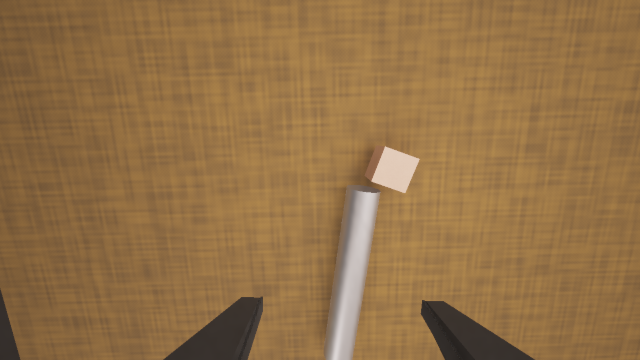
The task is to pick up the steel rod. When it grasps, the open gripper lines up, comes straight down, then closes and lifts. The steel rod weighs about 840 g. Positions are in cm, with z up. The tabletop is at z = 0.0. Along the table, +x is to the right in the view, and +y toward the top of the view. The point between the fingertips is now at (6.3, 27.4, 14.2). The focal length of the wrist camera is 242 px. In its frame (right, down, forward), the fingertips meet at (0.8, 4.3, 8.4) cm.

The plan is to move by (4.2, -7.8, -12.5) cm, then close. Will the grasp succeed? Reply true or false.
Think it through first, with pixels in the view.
Open fingertips: (342, 286) and (402, 287)
Their height above the table: 1.7 cm
Way in: a finger hits the steel rod at (343, 296).
Answer: false

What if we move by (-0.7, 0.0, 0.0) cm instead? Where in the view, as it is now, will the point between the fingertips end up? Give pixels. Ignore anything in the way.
(321, 305)
